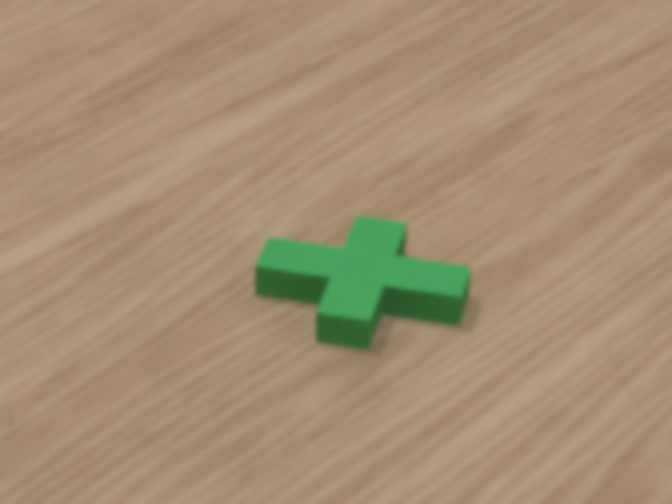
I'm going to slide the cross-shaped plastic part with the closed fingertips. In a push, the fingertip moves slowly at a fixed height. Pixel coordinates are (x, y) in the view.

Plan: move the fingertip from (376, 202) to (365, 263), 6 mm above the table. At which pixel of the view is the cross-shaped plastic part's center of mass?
(362, 280)

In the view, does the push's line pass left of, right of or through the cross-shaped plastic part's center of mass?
Through it

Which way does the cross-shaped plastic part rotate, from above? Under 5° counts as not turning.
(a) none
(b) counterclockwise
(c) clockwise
a
